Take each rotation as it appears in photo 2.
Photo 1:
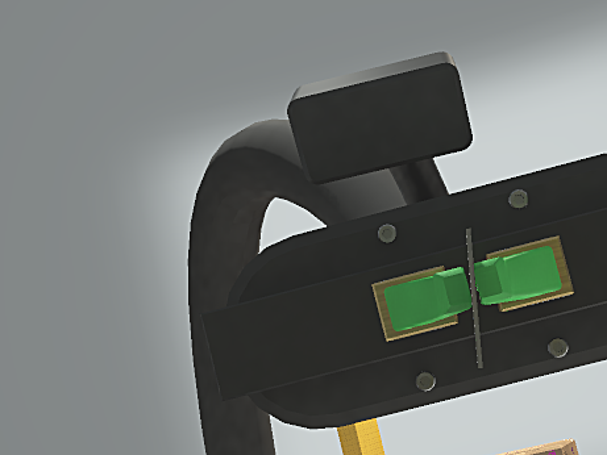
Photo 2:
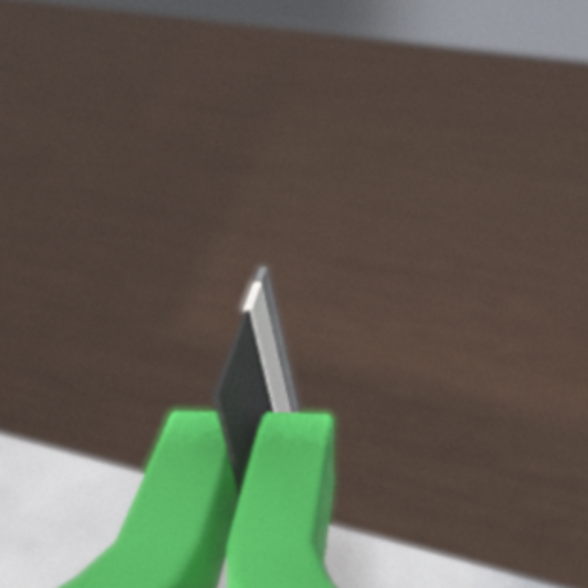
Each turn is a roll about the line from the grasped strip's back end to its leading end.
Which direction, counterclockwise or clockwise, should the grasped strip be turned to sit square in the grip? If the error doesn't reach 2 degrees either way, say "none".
Clockwise

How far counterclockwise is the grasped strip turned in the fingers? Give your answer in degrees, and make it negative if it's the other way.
10
